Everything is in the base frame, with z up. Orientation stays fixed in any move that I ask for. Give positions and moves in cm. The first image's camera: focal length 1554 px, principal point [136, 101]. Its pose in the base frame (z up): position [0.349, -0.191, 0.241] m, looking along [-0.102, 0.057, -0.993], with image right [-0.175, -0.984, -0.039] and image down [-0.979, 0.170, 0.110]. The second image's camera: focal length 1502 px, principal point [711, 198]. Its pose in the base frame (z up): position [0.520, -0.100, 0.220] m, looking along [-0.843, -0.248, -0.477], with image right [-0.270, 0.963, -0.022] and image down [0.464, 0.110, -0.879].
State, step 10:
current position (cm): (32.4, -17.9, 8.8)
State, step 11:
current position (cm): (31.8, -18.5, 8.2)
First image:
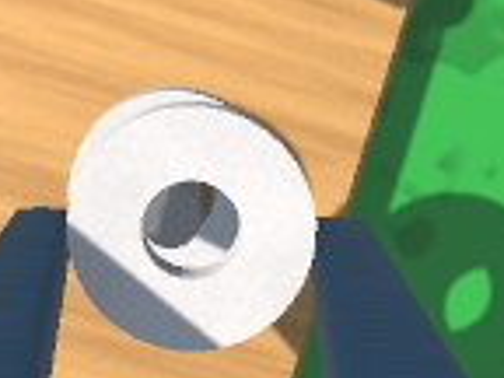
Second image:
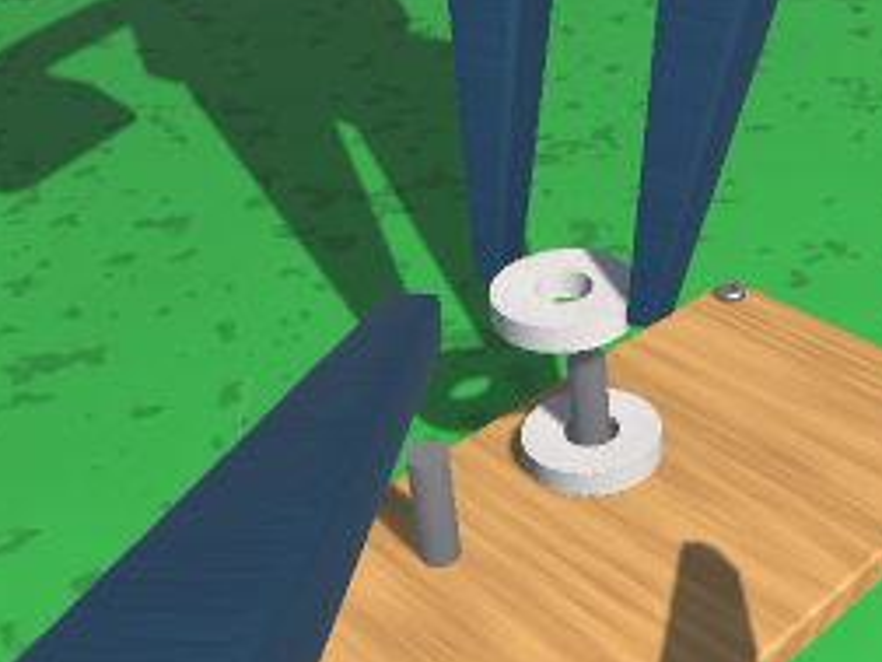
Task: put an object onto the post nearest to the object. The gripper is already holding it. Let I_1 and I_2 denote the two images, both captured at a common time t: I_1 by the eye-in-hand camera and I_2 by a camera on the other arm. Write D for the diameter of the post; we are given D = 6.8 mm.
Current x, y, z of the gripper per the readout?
(31.8, -18.5, 8.2)
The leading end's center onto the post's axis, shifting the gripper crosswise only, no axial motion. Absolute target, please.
(31.7, -18.2, 8.2)
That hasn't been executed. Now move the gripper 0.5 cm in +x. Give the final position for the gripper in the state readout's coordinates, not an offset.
(32.3, -18.5, 8.2)
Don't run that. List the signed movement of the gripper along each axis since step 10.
(-0.6, -0.6, -0.6)
